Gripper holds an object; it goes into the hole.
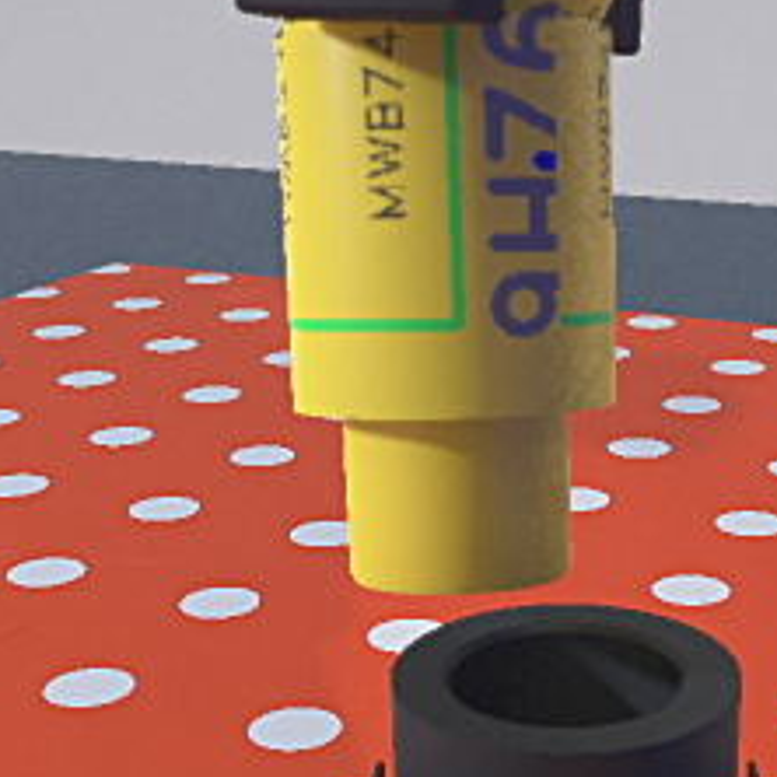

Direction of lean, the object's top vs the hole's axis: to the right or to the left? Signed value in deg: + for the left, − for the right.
1
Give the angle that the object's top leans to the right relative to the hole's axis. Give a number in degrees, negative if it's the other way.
-1
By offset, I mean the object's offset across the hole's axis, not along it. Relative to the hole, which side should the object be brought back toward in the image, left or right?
Right
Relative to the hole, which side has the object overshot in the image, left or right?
Left
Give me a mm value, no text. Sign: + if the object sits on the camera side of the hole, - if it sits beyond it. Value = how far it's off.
-5
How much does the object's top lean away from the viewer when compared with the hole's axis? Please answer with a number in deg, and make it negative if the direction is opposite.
12
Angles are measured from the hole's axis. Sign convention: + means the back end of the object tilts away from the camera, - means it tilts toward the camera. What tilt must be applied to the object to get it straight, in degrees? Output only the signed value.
-12
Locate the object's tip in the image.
[461, 575]
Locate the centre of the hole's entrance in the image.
[565, 671]
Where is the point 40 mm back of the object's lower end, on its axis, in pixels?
[446, 123]
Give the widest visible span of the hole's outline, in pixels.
234 px
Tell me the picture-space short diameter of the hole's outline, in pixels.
100 px
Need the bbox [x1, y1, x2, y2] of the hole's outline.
[449, 625, 682, 724]
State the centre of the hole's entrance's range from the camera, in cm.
15.7 cm
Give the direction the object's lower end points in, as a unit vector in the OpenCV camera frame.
[0.02, 0.98, 0.20]
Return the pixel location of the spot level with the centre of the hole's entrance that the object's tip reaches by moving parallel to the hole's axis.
[463, 651]
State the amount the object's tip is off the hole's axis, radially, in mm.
11 mm
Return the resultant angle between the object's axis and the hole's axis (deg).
12 degrees
